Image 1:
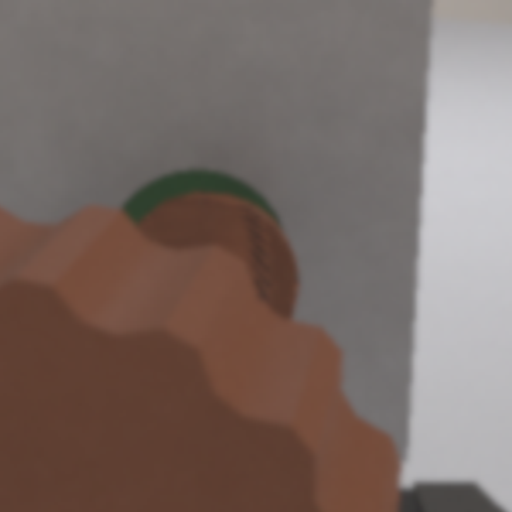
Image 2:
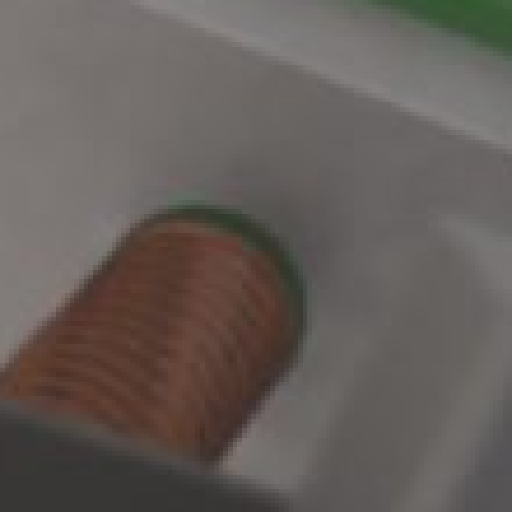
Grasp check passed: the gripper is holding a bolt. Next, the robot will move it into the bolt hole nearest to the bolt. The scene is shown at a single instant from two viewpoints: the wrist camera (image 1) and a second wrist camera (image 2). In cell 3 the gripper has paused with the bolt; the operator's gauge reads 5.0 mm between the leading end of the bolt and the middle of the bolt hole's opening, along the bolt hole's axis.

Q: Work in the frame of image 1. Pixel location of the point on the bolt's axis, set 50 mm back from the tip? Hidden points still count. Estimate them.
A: (87, 488)

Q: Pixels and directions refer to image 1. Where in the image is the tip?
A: (210, 279)

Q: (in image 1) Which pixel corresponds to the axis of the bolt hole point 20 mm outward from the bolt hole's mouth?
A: (202, 324)

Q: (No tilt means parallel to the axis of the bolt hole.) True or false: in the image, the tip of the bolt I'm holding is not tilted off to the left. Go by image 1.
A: True

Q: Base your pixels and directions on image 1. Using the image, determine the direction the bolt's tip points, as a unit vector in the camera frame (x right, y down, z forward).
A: [0.28, -0.32, 0.90]

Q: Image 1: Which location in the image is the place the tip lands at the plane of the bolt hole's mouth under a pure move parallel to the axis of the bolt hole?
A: (208, 264)

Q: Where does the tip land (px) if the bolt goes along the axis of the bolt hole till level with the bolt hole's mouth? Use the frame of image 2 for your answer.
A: (211, 300)

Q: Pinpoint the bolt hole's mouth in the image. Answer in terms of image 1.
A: (195, 259)

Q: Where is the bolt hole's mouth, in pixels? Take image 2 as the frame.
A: (199, 311)

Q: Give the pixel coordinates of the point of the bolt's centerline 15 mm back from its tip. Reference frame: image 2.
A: (120, 406)

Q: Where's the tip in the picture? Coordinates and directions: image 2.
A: (194, 317)

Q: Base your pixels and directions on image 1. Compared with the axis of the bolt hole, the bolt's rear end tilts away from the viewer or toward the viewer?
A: Toward

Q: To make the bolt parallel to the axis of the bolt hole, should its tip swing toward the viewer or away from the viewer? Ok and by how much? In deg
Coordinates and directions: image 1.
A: Toward, 2 deg

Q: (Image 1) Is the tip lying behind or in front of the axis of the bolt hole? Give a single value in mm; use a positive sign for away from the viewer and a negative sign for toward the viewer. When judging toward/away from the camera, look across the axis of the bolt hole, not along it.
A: +1

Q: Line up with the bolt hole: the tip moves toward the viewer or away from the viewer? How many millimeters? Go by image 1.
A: Toward, 1 mm
